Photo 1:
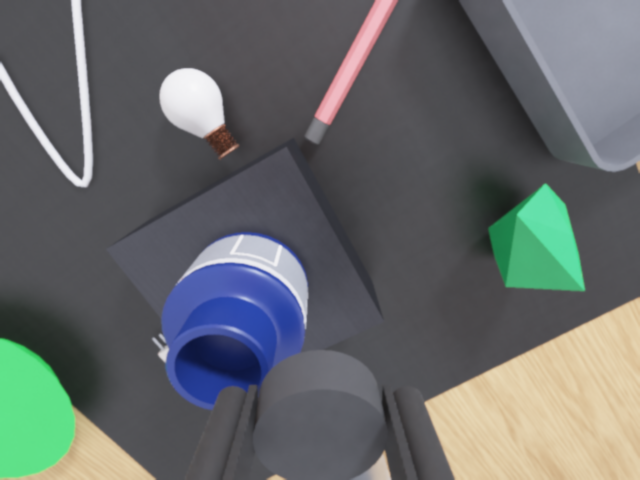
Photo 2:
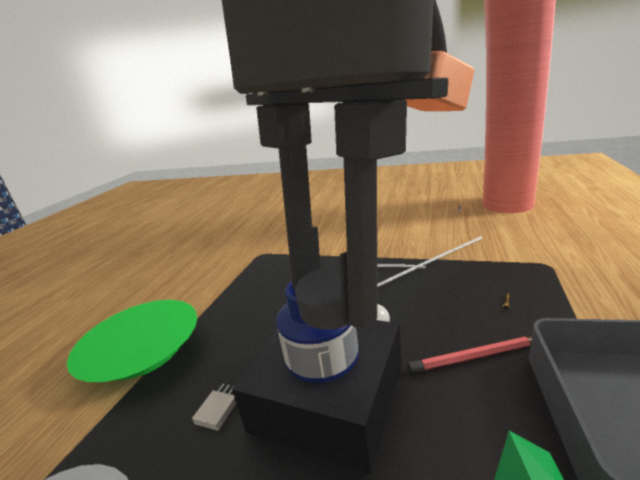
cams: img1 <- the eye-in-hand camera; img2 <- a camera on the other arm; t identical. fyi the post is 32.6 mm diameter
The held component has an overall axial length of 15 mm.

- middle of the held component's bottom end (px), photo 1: (319, 397)
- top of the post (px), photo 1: (218, 371)
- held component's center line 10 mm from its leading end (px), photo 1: (320, 424)
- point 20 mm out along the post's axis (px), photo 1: (198, 423)
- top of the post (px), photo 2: (310, 286)
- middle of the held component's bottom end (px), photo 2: (332, 307)
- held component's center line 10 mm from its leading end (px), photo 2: (329, 292)
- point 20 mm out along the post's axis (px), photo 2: (305, 258)
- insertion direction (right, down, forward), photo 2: [0.13, 0.90, 0.42]
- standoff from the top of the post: 3 mm
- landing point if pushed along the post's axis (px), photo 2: (332, 311)
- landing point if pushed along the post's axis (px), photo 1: (319, 390)
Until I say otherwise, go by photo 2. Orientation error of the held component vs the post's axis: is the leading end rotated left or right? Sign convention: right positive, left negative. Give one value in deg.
2
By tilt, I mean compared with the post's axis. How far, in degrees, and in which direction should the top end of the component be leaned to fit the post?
2° to the right
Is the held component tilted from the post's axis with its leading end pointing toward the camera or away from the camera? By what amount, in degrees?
away, 3 degrees
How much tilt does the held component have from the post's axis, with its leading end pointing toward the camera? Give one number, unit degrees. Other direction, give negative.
-3
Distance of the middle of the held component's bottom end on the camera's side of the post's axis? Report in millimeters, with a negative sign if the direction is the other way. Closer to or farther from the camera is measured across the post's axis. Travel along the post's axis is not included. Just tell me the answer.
30
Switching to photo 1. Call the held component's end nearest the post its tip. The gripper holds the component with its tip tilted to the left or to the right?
The tip is tilted to the left.
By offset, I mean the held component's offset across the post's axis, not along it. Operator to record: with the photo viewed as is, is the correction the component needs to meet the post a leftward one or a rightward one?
Leftward
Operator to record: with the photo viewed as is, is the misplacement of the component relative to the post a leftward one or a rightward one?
Rightward
